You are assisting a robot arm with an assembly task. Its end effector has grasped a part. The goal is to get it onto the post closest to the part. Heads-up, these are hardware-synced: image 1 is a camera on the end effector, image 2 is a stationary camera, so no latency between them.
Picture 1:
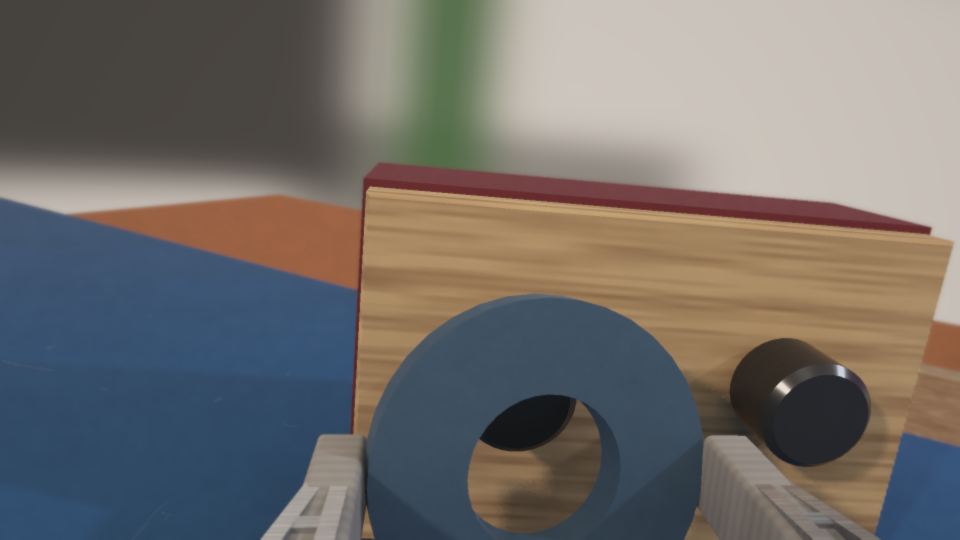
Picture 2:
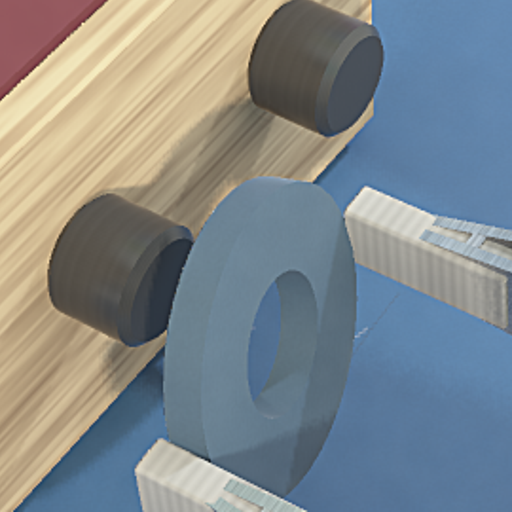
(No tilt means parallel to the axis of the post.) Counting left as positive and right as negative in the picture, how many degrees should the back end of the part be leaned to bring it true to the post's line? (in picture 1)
13°

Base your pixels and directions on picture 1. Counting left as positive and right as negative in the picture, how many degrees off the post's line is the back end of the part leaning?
-13°

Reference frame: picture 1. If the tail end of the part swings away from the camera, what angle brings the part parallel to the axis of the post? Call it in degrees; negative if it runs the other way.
8

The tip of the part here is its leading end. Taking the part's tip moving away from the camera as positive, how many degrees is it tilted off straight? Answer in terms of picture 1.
8°

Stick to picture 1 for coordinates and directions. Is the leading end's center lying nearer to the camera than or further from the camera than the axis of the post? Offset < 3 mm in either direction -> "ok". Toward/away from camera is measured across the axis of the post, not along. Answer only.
ok

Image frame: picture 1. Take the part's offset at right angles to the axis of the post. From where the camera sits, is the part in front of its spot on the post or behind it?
behind

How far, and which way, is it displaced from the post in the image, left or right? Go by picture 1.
0.6 mm left

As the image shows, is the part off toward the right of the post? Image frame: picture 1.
No
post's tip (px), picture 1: (519, 402)
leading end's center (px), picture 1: (531, 458)
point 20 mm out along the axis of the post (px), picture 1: (534, 454)
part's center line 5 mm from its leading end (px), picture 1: (541, 468)
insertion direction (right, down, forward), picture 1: [-0.06, -0.25, 0.97]
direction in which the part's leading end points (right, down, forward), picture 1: [-0.24, -0.05, 0.97]
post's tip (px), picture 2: (164, 290)
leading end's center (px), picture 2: (245, 337)
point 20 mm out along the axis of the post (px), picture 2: (256, 335)
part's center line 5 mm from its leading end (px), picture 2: (270, 342)
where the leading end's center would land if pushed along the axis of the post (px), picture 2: (166, 298)
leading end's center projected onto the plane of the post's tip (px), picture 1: (519, 412)
